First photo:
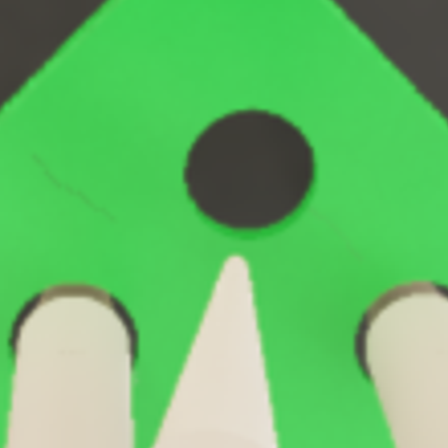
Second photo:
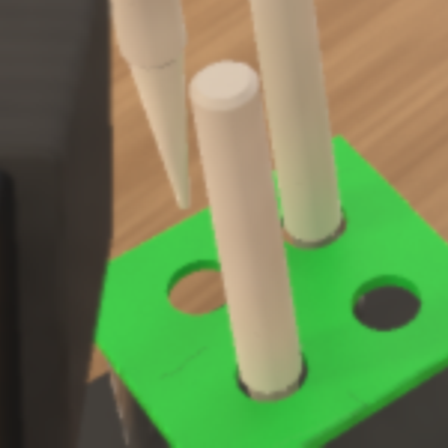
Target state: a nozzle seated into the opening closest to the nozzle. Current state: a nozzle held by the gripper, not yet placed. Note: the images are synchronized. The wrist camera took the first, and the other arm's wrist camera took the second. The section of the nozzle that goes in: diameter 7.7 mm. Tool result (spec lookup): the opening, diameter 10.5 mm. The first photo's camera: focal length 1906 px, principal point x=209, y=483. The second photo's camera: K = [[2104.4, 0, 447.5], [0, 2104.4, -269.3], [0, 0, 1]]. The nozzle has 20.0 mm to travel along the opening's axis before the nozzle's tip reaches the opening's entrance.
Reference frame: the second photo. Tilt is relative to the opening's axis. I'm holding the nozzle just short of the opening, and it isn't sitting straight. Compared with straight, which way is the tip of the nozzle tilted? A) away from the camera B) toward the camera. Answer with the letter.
A
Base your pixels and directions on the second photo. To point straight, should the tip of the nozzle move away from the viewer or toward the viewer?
toward
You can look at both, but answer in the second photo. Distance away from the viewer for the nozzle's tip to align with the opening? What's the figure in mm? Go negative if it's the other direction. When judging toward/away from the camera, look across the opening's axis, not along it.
+2.5
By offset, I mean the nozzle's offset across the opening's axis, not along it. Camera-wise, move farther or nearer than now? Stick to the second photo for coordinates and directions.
Farther
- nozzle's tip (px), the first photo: x=235, y=267
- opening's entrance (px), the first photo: x=250, y=175
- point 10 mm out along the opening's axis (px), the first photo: x=260, y=213
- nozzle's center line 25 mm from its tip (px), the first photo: x=219, y=424
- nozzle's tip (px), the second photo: x=184, y=205
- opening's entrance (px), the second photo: x=201, y=286
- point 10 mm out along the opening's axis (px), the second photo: x=192, y=240
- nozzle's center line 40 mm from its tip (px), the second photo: x=148, y=15
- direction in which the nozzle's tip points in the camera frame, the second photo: [0.04, 0.76, 0.65]
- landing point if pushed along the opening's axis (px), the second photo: x=202, y=299
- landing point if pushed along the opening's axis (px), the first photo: x=220, y=184
